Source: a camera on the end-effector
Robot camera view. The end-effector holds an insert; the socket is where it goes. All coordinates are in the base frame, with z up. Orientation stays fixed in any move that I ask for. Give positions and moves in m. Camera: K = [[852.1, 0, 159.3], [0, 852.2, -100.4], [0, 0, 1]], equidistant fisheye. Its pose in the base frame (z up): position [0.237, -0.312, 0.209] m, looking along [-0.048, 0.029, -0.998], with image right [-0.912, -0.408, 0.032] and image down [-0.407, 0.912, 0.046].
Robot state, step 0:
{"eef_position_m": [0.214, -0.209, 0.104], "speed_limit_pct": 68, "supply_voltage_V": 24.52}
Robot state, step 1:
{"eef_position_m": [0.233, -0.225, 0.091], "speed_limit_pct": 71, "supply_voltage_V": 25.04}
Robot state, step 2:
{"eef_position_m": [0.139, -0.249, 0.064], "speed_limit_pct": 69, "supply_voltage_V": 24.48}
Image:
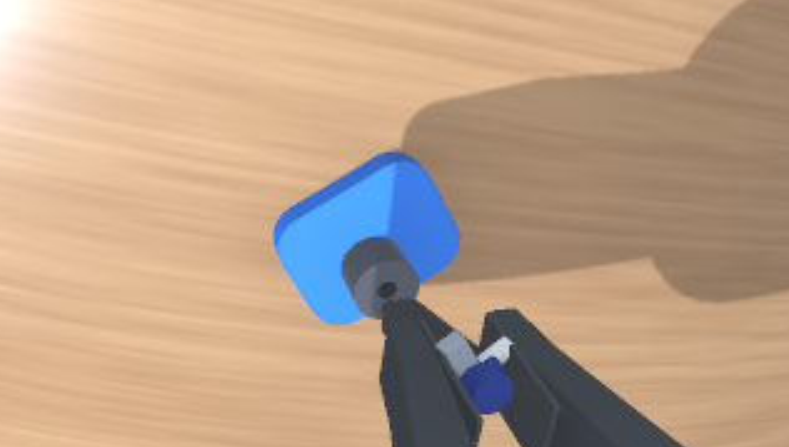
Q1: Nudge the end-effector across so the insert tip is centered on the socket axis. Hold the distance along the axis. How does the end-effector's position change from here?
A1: [-0.004, 0.000, 0.000]
